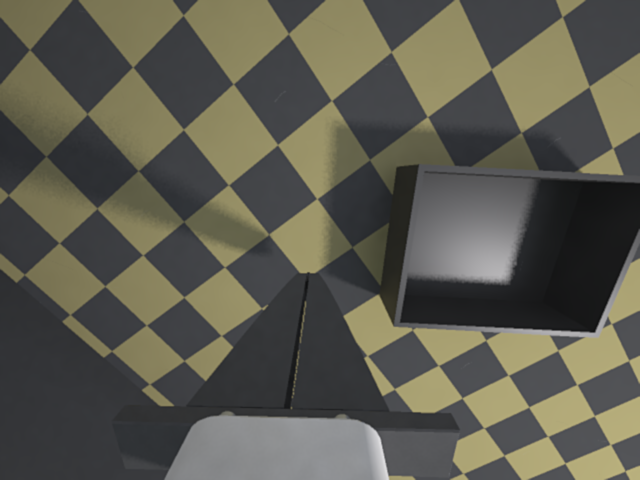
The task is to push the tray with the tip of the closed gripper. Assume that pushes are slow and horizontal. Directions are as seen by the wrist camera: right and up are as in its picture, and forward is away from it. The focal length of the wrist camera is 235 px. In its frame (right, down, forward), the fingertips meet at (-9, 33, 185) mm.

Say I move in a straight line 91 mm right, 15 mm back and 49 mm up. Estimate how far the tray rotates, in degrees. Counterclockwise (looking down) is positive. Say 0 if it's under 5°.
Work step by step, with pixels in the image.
The push goes from (308, 282) to (433, 217).
In the image, it goes mostly right.
The center of mass is at (487, 246). Projected to the push's height, it's at (504, 253).
The push's line passes above the center of mass.
Pushing right, above the center of mass, turns it clockwise.
Answer: -12
